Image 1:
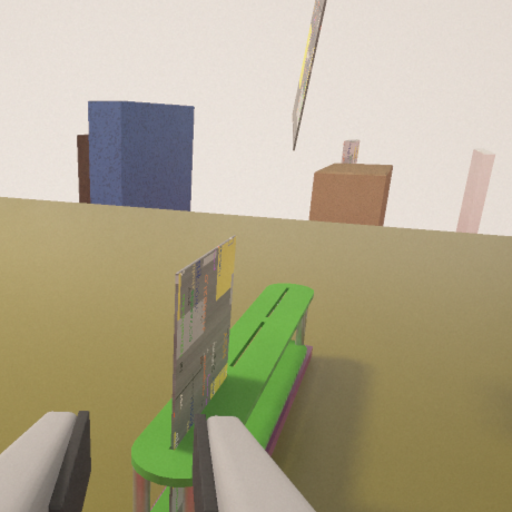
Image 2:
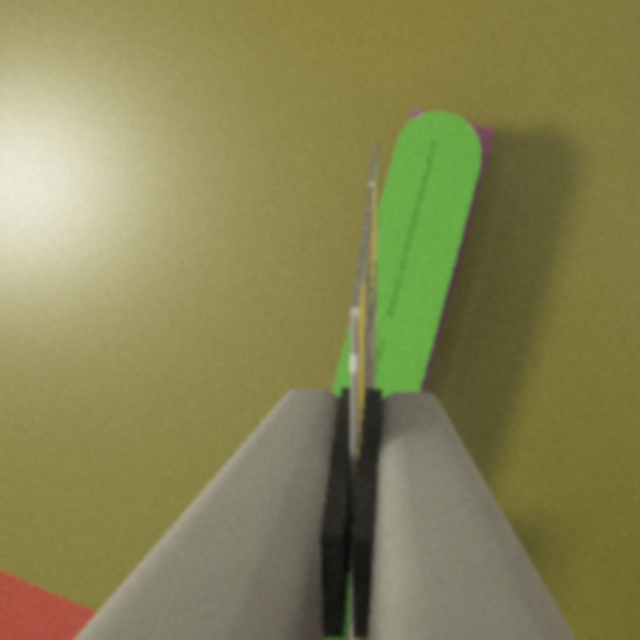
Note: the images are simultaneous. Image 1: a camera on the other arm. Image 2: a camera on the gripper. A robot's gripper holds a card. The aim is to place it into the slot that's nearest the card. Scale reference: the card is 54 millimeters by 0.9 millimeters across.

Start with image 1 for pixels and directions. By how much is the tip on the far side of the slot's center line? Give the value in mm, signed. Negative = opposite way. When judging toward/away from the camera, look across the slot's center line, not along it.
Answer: -6.2
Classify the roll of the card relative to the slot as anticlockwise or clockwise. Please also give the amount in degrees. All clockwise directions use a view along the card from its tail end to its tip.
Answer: anticlockwise, 13°
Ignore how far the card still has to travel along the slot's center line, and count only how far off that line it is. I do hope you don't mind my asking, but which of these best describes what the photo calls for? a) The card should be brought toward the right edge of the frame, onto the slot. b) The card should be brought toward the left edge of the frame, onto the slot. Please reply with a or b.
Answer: a
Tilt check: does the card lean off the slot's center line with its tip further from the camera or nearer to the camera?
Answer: further
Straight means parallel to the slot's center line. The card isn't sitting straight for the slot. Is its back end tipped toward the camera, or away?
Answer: Toward
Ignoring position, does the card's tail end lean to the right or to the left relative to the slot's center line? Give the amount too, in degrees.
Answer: right, 6°
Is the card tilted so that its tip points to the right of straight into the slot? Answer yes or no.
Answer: no
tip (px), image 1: [293, 130]
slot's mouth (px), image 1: [278, 301]
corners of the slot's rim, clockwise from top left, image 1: [286, 287], [289, 288], [269, 317], [265, 316]
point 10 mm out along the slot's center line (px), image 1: [280, 282]
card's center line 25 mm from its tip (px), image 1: [305, 71]
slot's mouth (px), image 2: [412, 229]
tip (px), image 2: [375, 269]
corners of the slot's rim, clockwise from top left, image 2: [432, 142], [438, 144], [393, 314], [387, 313]
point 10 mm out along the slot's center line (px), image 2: [410, 230]
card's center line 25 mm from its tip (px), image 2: [371, 318]
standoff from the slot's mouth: 83.5 mm
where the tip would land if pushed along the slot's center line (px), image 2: [407, 249]
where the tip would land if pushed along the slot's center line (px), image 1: [276, 304]
